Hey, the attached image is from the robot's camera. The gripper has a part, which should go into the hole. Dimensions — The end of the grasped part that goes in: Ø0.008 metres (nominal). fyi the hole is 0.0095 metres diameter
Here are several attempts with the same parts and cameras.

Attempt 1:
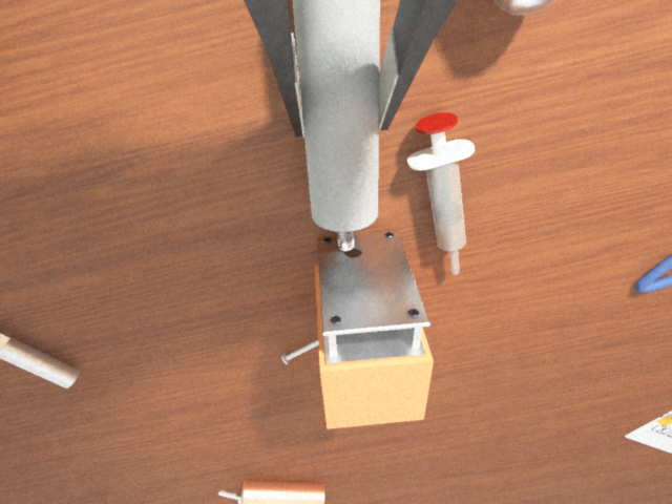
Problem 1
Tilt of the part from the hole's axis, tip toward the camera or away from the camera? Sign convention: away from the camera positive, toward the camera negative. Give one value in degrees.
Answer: 0.0
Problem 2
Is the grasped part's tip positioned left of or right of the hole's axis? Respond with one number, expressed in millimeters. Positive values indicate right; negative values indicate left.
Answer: -3.3
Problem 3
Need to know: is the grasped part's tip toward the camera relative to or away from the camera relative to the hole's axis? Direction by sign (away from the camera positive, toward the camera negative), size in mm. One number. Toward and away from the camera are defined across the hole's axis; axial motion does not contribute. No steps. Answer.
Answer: 2.1
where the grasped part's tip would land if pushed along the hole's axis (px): (346, 249)

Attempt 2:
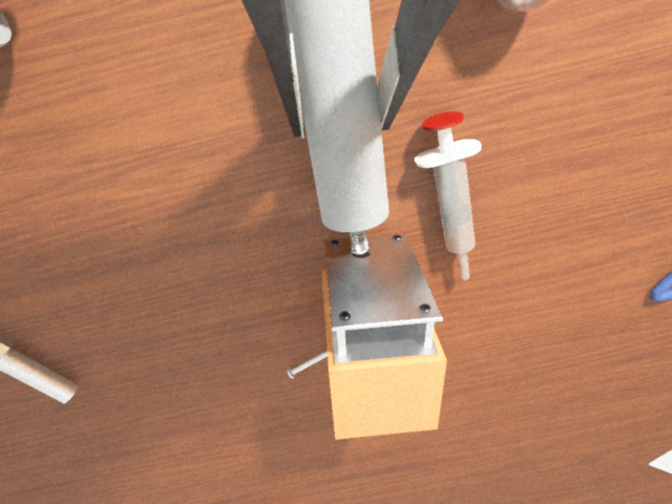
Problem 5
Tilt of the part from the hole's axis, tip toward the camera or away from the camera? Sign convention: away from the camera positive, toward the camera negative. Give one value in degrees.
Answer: 1.0
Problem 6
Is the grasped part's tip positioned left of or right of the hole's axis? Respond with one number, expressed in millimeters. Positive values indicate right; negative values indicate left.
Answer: -0.4
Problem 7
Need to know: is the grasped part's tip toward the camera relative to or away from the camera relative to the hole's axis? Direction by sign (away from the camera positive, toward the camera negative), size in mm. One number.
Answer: -0.3
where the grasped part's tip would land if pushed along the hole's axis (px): (360, 253)

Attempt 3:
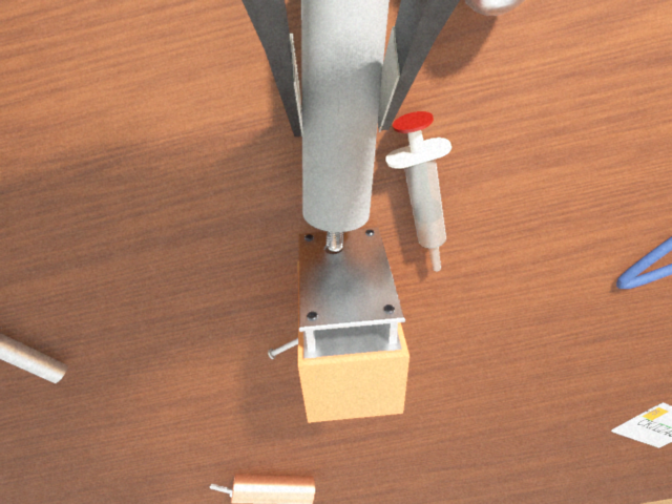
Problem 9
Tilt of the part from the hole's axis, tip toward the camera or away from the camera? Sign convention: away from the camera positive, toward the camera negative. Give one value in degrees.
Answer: -0.4
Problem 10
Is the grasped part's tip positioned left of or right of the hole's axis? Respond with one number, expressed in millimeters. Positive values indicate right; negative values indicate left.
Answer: 0.6
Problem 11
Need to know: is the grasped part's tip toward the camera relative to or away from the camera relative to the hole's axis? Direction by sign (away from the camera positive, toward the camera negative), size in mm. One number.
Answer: -1.2
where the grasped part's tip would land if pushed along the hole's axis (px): (334, 249)

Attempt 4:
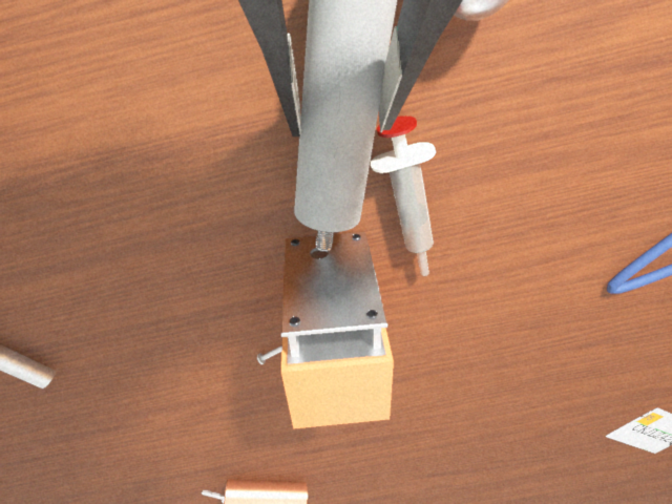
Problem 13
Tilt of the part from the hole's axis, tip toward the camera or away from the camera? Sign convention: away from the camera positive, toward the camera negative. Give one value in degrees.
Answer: 0.0
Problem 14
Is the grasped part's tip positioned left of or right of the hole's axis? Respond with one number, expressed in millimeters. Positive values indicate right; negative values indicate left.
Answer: 2.5
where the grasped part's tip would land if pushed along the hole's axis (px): (324, 252)
